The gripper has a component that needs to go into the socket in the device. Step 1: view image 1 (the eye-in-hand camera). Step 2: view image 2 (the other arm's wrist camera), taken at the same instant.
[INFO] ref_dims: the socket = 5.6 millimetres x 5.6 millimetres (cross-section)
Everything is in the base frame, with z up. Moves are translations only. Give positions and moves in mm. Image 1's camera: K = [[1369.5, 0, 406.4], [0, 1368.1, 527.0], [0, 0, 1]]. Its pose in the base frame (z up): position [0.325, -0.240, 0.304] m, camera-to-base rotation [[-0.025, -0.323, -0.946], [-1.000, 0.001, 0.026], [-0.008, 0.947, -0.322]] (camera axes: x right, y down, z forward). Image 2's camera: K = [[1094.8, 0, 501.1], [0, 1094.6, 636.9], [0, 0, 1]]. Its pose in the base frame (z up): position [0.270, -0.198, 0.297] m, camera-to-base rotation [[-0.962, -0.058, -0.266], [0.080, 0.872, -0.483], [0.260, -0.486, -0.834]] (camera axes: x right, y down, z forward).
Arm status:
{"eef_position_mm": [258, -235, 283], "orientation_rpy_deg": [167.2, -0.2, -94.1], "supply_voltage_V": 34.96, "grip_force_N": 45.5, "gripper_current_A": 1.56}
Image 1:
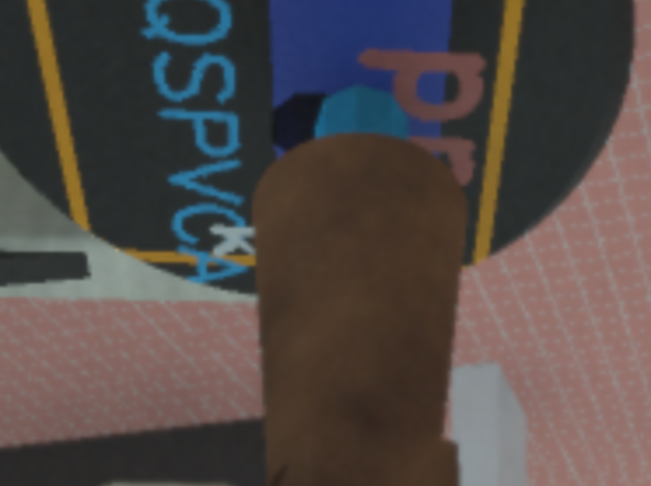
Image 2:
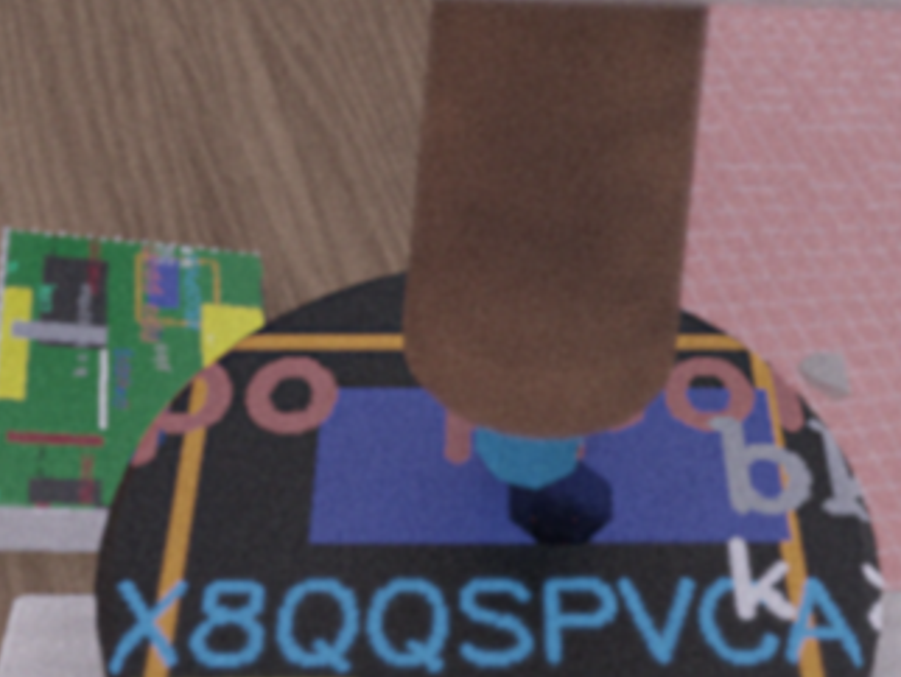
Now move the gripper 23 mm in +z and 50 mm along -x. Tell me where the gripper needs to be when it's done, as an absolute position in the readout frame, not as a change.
[208, -235, 306]

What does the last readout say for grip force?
45.5 N
